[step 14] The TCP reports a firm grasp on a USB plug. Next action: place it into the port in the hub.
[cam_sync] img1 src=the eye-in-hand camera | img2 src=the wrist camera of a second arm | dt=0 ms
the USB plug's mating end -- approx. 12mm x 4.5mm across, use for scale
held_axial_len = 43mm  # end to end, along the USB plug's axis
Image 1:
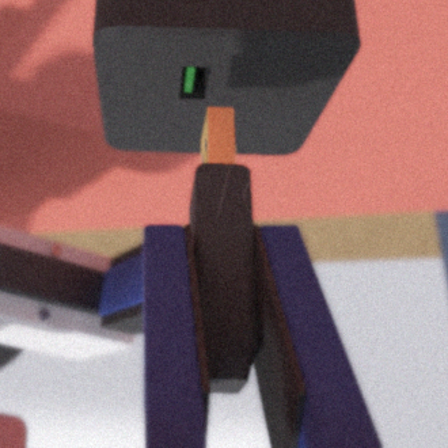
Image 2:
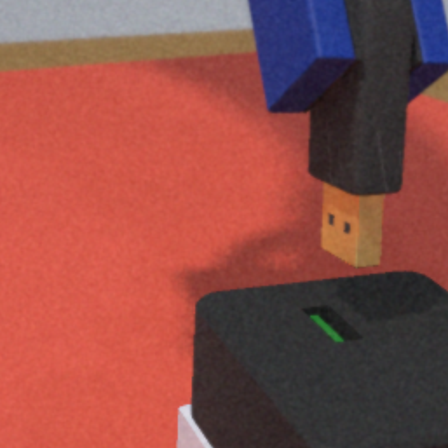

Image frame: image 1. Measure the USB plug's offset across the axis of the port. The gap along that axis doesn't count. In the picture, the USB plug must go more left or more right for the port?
More left

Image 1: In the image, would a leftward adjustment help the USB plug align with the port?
Yes

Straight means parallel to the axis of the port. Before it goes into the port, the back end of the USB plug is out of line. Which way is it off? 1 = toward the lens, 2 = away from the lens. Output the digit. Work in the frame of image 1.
1

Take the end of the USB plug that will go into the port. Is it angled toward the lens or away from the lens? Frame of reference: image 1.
Away from the lens

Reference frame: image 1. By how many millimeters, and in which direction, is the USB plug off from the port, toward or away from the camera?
3 mm toward the camera

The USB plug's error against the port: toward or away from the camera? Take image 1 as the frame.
Toward
